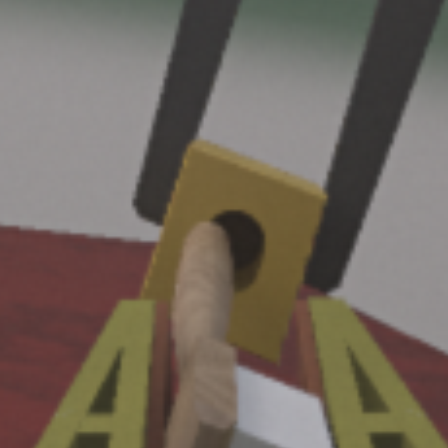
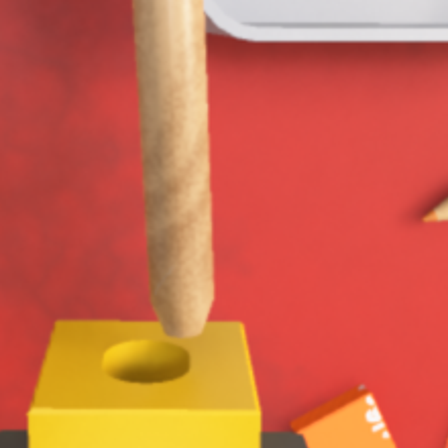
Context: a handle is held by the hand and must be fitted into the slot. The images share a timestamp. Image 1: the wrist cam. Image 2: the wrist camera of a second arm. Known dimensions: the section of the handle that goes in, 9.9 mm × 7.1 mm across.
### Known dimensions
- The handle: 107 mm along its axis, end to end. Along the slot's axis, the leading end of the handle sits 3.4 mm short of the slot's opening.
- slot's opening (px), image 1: (232, 251)
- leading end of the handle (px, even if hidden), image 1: (205, 251)
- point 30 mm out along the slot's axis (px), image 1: (226, 273)
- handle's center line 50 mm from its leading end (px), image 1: (201, 322)
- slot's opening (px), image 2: (146, 360)
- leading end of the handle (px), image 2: (183, 329)
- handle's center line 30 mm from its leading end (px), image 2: (170, 50)
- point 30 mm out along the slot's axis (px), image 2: (146, 87)
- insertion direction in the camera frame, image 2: [0.00, 0.92, 0.40]
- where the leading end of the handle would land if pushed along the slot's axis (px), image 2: (182, 357)
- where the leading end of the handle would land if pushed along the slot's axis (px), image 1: (205, 248)
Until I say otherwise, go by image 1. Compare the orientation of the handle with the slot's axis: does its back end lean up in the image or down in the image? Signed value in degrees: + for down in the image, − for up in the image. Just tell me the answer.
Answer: 4
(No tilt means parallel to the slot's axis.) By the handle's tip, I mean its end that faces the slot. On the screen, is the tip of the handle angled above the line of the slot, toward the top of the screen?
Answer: Yes
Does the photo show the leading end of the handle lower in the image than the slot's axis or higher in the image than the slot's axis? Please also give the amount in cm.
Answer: higher, 0.03 cm
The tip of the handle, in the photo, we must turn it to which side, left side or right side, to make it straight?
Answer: right
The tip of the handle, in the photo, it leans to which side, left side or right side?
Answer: left
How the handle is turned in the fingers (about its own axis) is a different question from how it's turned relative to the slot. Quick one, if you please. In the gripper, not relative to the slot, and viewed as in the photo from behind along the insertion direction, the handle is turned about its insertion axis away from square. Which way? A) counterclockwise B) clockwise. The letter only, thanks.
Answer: B
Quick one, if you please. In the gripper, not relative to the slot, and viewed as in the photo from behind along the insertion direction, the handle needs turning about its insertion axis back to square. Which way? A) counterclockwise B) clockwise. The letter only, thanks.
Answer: A
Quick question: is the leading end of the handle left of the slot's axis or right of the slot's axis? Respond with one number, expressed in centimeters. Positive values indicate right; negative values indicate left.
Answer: -0.43
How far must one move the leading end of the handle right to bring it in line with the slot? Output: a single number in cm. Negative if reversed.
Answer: 0.43
